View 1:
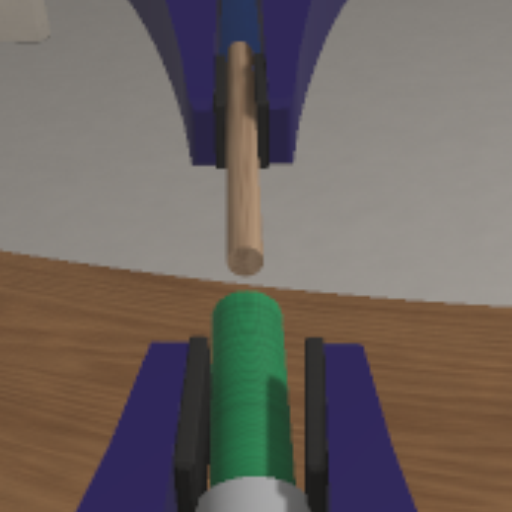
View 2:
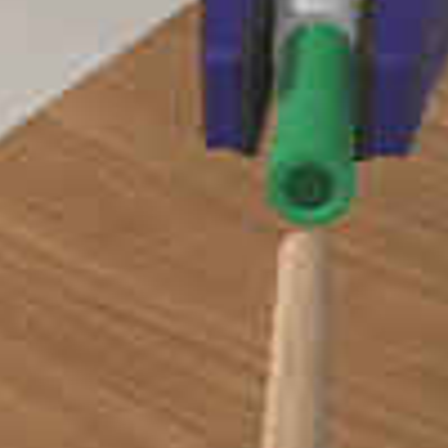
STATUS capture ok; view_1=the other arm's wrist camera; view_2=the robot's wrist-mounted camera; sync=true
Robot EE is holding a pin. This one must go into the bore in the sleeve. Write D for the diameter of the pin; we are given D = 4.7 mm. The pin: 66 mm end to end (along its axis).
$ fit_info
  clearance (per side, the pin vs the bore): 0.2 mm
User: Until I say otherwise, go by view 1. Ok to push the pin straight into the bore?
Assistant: Yes. It's lined up and straight, so guide it straight in.
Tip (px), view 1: (245, 261)
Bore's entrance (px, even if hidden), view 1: (246, 318)
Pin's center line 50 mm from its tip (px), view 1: (240, 91)
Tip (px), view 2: (305, 254)
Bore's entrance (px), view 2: (309, 190)
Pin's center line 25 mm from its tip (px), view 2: (295, 422)
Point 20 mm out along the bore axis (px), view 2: (302, 302)
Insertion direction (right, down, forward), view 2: [0.03, -0.30, 0.95]
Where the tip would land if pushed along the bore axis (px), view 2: (309, 190)
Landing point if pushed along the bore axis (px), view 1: (246, 318)
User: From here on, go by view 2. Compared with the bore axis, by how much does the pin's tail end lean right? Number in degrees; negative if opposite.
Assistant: 0.0
